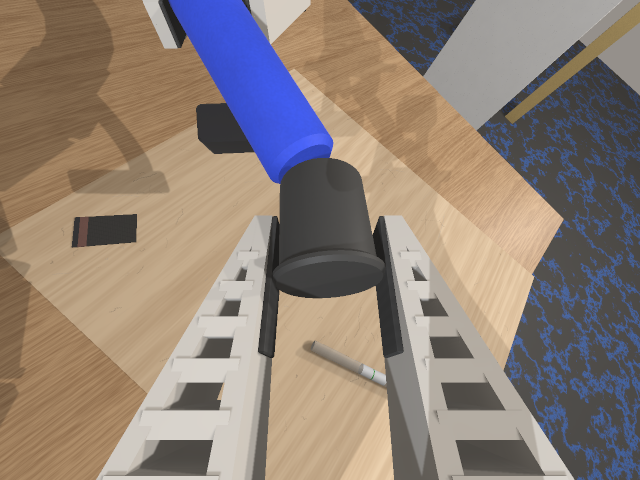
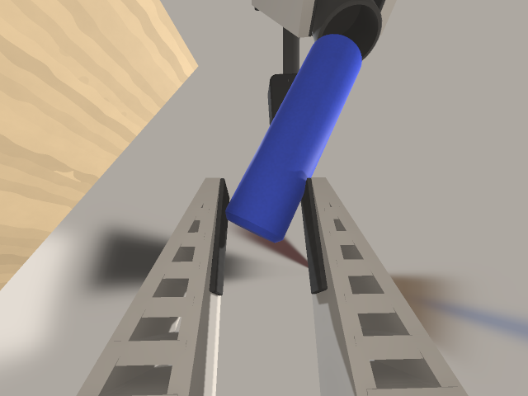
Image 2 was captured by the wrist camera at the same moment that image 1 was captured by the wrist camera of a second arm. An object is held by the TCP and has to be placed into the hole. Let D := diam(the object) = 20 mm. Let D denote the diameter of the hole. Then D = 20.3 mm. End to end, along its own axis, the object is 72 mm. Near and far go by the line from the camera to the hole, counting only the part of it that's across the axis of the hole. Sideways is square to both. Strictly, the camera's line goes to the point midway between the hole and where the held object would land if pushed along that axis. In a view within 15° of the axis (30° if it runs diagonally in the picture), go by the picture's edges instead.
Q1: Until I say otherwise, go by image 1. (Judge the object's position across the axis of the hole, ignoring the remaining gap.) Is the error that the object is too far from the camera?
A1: No

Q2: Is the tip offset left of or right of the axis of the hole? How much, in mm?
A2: 4.0 mm left

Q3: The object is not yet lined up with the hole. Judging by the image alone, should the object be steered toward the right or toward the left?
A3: Toward the right

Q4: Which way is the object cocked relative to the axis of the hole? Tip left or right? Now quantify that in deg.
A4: 25.9° right

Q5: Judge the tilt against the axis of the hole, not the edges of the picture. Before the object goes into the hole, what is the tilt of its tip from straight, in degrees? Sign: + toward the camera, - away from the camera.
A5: -17.3°

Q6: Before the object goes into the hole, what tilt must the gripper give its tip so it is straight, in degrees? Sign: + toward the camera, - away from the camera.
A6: +17.3°
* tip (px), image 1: (305, 166)
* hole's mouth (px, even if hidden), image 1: (321, 188)
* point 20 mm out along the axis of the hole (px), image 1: (316, 139)
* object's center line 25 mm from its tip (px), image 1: (263, 97)
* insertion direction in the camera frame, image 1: [0.07, 0.87, -0.48]
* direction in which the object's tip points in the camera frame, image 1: [0.50, 0.85, -0.18]
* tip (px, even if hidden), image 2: (335, 58)
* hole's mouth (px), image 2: (348, 39)
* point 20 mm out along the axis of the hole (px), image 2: (361, 71)
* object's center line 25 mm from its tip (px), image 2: (310, 110)
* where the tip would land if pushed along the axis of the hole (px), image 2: (333, 51)
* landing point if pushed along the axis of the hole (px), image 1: (305, 178)

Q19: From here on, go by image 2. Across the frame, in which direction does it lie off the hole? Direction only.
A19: left

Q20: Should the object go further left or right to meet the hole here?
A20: right
